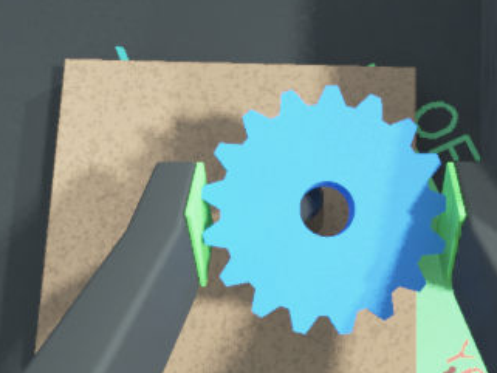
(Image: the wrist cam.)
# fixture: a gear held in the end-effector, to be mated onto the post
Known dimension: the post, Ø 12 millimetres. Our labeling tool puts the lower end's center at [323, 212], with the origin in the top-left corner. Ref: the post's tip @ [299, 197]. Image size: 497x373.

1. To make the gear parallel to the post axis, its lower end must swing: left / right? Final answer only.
right

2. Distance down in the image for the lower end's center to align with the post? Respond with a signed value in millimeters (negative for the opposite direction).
-4

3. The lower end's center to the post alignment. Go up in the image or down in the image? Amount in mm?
up, 4 mm

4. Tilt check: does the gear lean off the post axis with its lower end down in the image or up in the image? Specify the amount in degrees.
up, 7 deg

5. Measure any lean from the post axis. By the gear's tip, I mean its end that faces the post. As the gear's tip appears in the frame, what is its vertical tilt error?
Tip tilted up

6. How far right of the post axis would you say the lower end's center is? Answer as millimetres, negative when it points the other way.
6

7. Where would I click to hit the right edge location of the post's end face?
[320, 197]

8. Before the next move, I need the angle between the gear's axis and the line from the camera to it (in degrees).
6 deg

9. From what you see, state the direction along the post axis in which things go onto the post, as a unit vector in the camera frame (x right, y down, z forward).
[0.00, 0.18, 0.98]

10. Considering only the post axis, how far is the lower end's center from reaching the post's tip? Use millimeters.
Can't tell exactly when looking along the axis: roughly 0 to 7 mm. A look from the side would settle it.

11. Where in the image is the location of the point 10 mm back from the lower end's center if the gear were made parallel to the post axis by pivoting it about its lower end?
[323, 204]

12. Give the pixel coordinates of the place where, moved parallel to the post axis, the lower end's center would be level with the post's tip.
[323, 215]
